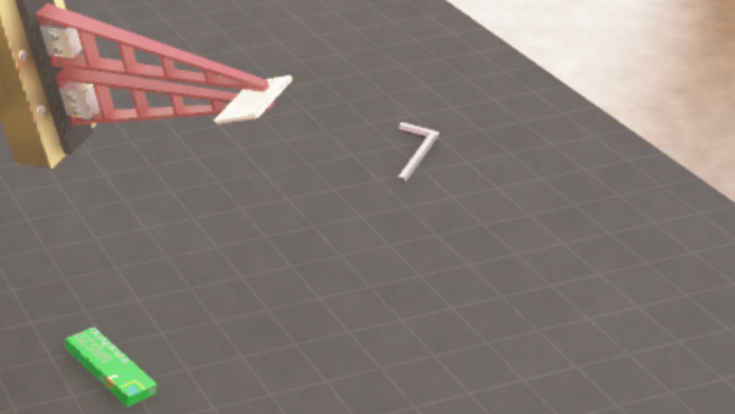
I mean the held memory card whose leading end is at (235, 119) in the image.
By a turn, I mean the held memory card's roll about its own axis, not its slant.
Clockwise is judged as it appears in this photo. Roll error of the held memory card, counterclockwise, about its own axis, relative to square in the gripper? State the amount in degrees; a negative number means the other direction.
17

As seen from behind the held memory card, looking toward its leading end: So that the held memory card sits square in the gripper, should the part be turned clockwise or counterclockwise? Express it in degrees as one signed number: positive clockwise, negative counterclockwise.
-17

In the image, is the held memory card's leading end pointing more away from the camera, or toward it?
toward

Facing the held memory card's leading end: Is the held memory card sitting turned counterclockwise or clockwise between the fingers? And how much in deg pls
17° counterclockwise

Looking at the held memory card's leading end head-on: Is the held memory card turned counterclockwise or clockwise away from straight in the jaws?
counterclockwise
